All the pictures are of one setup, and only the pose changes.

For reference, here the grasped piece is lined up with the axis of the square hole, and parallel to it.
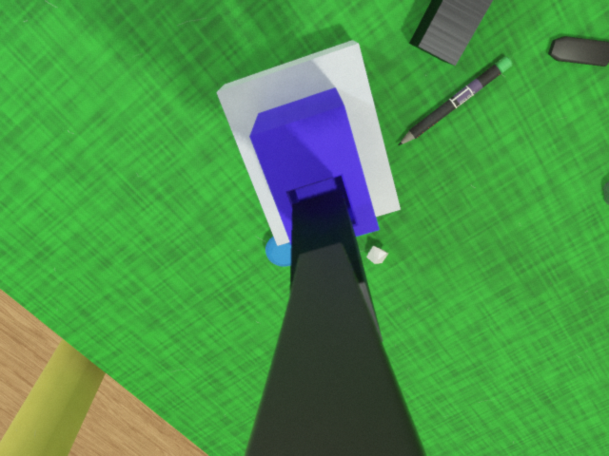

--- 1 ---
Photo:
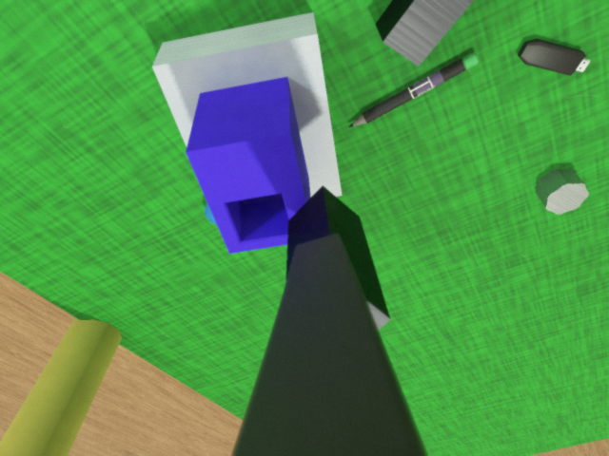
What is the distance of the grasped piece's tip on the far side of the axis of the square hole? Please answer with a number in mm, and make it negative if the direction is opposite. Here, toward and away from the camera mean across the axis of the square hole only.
-6.7
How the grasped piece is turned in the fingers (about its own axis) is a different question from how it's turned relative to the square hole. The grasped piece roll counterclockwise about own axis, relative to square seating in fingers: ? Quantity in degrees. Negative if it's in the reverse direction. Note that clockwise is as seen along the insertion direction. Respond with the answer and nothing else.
30
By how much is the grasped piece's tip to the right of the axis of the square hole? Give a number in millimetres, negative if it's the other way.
33.1
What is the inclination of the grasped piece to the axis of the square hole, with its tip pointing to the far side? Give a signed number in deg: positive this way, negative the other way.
18
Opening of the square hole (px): (260, 219)

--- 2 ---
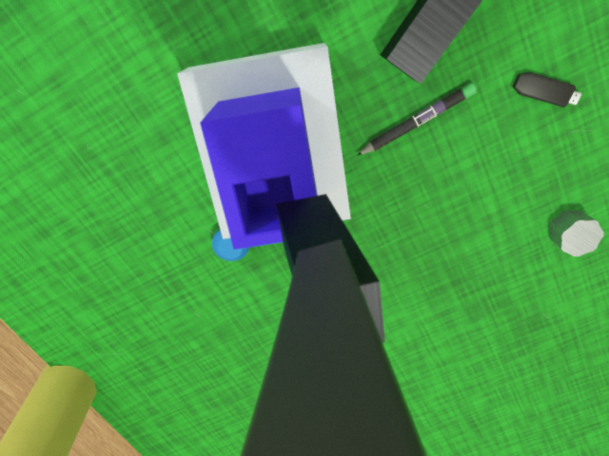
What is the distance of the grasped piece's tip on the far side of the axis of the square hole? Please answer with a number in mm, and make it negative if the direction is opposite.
2.5
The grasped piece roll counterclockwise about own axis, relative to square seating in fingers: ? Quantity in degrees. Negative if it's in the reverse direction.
-9
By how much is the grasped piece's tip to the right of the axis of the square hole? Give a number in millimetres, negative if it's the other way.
19.8
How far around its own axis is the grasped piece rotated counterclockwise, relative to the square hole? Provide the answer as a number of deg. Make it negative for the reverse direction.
-1
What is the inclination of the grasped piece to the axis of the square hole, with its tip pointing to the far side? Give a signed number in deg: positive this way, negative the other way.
2
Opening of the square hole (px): (267, 206)

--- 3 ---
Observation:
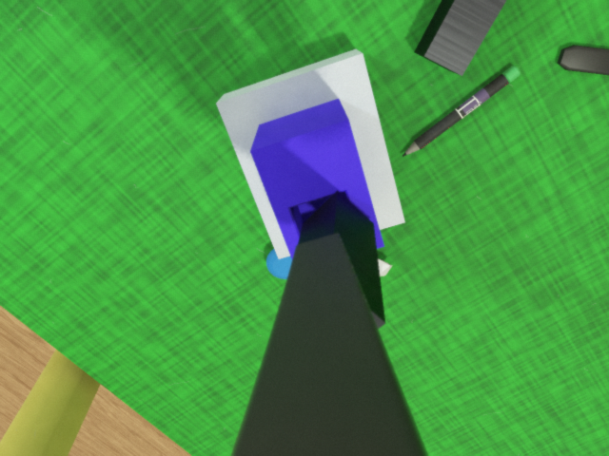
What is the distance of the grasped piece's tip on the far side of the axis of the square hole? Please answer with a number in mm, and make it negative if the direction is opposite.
-0.9
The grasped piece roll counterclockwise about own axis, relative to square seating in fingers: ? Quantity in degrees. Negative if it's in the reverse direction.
30
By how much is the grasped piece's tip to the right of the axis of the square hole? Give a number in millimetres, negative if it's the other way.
6.3
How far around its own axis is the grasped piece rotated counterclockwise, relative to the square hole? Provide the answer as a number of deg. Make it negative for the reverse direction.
30
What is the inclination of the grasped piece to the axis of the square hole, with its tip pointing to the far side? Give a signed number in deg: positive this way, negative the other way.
3
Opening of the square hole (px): (325, 225)

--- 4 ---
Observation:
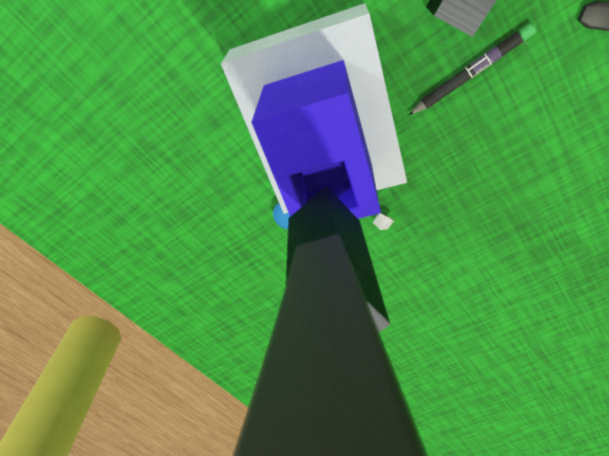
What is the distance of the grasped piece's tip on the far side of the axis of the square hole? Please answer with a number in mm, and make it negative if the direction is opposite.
3.9
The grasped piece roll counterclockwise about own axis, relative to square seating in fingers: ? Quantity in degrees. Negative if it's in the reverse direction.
25
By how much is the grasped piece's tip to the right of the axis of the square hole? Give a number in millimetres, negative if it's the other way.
-0.3
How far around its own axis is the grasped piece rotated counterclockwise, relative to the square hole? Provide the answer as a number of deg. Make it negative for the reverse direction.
25
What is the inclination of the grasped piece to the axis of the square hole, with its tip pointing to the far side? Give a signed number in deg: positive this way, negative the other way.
10
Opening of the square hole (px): (324, 192)

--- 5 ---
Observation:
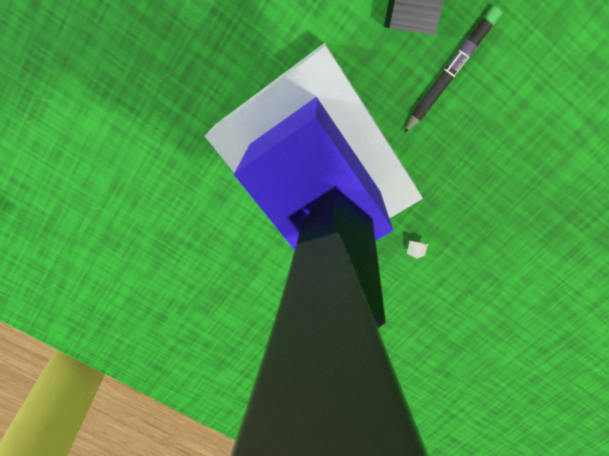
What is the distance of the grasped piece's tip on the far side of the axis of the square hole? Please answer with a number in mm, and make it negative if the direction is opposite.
-2.7
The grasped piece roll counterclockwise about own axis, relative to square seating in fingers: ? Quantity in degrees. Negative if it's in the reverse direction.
32
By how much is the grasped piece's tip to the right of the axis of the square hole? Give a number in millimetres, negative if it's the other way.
4.5
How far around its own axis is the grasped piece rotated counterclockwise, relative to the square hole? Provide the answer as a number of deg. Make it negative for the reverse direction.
14
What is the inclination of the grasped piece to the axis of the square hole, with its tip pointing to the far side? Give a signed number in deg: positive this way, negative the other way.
0
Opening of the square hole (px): (328, 224)

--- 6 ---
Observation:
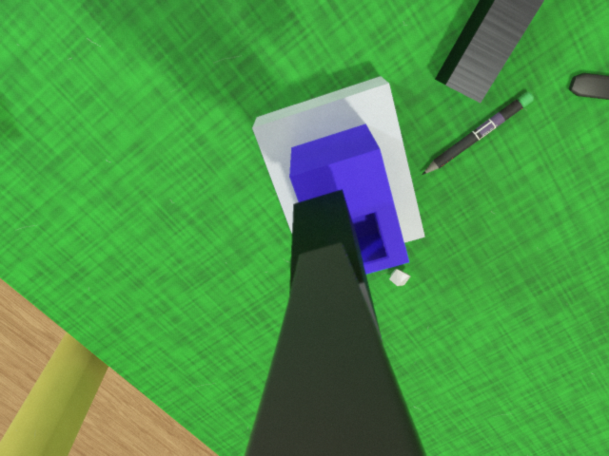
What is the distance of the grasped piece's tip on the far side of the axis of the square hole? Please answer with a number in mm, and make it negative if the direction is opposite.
-26.0
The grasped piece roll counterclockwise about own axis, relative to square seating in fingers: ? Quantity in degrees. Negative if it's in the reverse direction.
0
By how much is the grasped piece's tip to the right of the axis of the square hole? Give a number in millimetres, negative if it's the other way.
-14.0
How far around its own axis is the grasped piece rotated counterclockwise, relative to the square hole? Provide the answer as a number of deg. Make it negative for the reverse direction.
0
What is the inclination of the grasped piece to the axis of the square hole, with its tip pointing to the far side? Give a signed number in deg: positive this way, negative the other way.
0
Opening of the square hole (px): (356, 242)
